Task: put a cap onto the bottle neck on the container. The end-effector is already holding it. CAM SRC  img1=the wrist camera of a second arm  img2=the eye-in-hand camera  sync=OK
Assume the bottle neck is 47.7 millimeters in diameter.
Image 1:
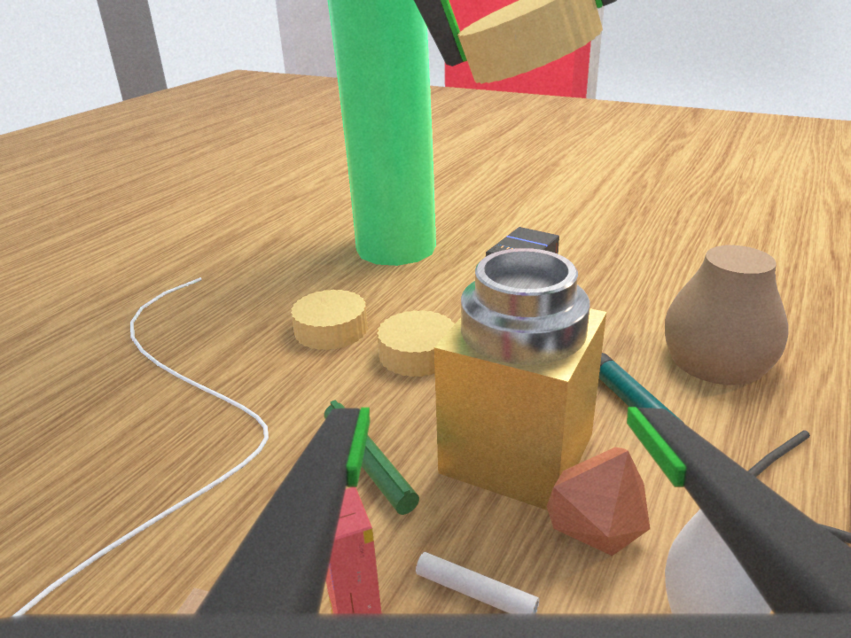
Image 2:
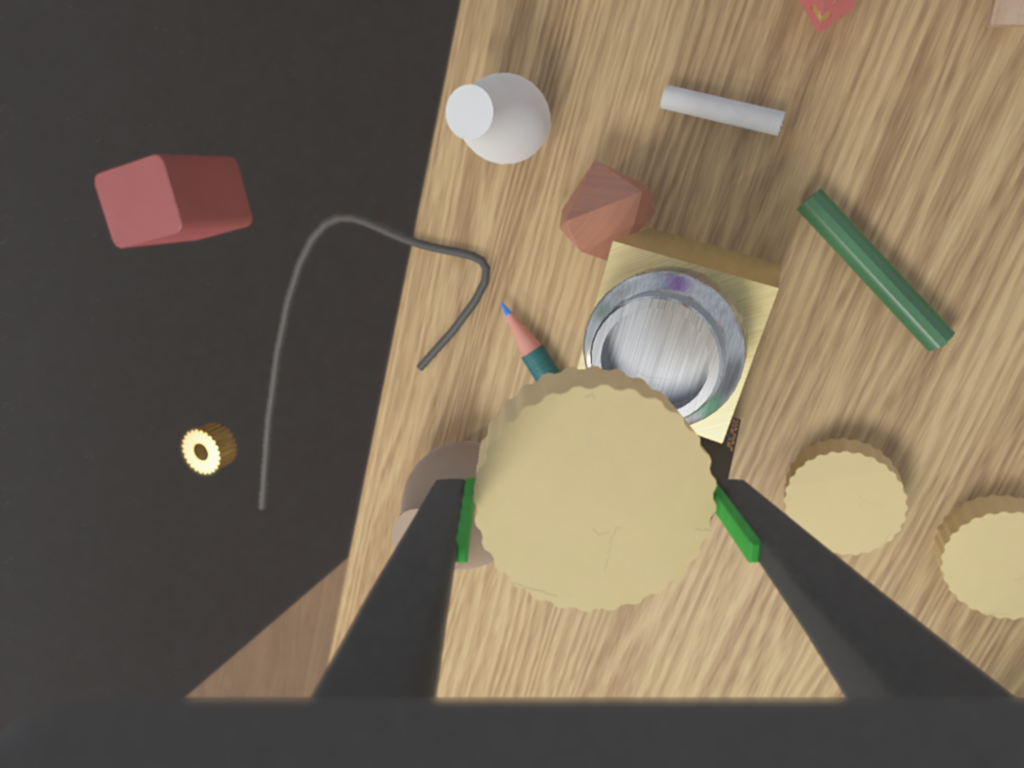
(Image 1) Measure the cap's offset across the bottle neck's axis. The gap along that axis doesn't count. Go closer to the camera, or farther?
Closer.
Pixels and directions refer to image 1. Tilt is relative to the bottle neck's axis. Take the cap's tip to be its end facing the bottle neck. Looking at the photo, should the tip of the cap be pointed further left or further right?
It should be pointed further left.
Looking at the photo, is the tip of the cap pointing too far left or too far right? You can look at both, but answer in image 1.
It's pointing too far right.
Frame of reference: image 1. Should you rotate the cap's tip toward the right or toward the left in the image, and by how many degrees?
Toward the left, 21°
